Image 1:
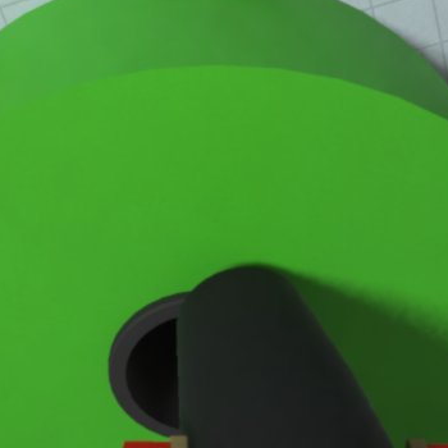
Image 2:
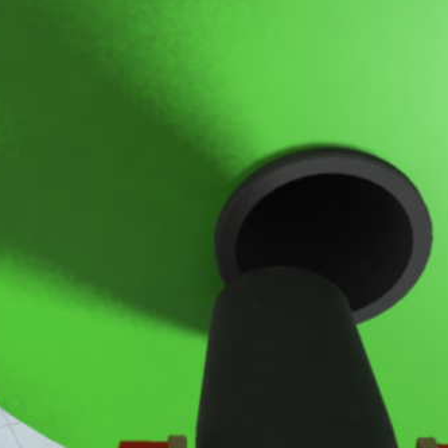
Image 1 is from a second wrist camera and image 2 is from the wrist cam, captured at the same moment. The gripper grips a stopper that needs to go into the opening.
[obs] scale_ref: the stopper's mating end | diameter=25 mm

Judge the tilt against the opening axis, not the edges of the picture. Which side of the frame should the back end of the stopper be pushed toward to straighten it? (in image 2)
Right
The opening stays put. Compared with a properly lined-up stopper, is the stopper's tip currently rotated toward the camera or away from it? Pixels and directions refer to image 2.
The tip is rotated 2.5° toward the camera.
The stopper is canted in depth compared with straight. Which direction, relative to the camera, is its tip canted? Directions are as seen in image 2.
Toward the camera
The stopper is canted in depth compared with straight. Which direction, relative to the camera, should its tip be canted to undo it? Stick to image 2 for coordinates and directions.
Away from the camera
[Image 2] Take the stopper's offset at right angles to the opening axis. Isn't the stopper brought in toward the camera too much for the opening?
No
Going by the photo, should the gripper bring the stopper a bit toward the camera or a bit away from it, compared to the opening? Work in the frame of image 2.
A bit toward the camera, 9.8 mm.
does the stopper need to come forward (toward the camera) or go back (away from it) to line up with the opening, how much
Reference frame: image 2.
forward, 9.8 mm
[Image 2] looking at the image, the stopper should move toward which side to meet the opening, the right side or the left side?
the right side
